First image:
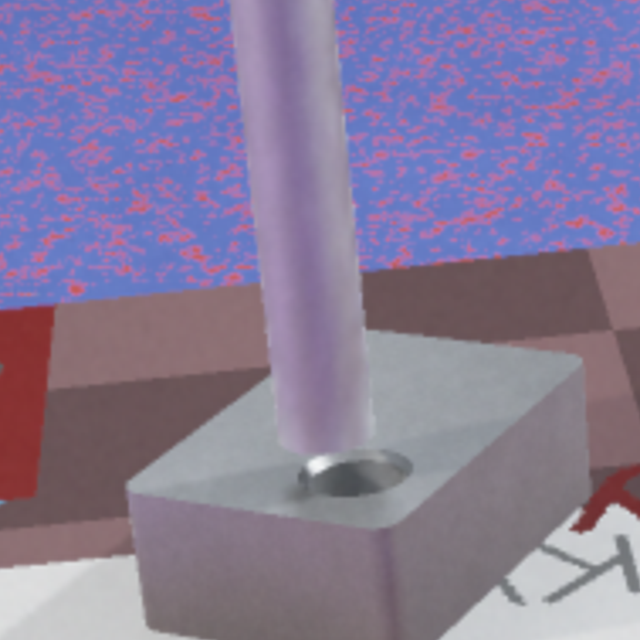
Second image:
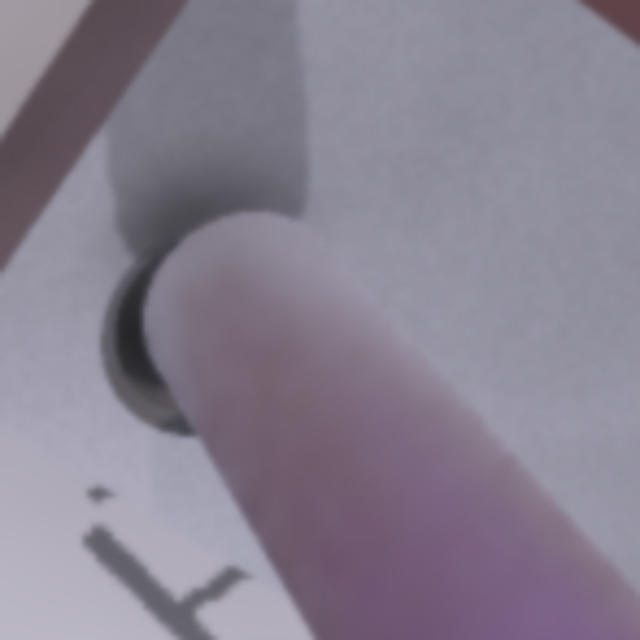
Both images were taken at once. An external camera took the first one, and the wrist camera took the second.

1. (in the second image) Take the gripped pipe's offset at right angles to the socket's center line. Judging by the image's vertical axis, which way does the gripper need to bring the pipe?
Down

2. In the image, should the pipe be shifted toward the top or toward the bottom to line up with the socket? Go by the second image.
Toward the bottom

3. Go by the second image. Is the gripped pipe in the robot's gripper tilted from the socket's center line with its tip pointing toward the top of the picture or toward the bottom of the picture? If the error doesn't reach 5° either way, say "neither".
neither

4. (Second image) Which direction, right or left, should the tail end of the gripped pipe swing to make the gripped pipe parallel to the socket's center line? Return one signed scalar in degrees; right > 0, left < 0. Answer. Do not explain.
0

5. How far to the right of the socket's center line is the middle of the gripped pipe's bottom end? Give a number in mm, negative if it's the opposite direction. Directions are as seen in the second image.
0
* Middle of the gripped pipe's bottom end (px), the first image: (326, 435)
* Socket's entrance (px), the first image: (355, 472)
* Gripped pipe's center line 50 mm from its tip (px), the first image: (291, 101)
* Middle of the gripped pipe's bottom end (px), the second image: (241, 309)
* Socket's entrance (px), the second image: (212, 331)
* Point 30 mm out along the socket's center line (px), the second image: (314, 483)
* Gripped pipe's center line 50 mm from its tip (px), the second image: (458, 609)
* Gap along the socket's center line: 6 mm
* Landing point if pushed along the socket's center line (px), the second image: (222, 283)
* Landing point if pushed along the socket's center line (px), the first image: (330, 474)

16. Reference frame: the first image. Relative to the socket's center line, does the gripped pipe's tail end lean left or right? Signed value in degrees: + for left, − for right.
0
